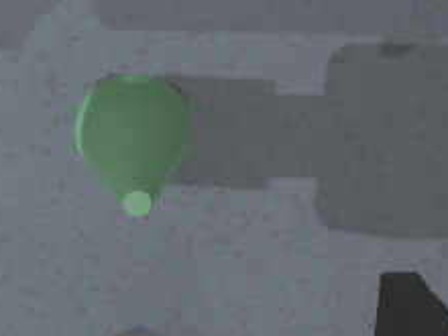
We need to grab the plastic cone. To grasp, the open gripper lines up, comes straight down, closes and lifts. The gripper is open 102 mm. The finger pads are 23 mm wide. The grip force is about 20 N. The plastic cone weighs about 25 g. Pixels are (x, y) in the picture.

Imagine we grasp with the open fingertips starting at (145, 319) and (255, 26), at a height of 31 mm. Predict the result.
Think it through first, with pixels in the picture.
Way in: clear.
The fingers overlap it by 9 mm from their tips.
They only catch its edge, so the first finger pushes it aside.
Answer: A finger catches its edge, and pushes it aside.
